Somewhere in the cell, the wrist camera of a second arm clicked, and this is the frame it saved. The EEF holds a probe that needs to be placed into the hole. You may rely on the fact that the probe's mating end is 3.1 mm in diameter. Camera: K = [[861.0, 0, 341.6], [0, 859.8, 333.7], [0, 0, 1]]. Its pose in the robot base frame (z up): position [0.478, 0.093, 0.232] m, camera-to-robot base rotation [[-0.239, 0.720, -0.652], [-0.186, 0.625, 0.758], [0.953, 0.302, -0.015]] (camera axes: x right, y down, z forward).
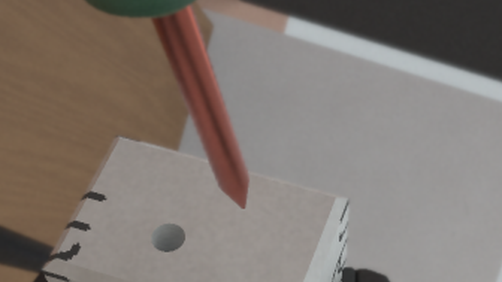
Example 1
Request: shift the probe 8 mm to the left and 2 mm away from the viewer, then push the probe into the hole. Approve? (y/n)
No. Swing the probe's rear end 7° to the right, pivoting on its tip. Then make that move, and push it straight in.
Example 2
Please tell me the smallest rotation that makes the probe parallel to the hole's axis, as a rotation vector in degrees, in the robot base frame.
[-6, -1, -3]
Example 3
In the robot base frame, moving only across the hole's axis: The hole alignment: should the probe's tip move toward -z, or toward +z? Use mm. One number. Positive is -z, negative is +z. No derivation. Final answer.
8
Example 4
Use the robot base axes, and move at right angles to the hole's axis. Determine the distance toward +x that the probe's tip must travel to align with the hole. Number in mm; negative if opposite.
2
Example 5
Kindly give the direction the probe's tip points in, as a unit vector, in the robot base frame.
[-0.30, 0.93, 0.21]
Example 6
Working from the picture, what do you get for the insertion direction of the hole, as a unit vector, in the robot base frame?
[-0.26, 0.96, 0.10]
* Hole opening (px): [168, 237]
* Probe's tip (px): [243, 207]
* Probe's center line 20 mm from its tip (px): [188, 59]
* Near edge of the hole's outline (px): [170, 251]
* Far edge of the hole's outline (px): [165, 223]
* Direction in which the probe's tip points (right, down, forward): [0.10, 0.42, 0.90]
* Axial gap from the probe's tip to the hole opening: 6 mm
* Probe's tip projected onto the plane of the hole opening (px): [248, 241]
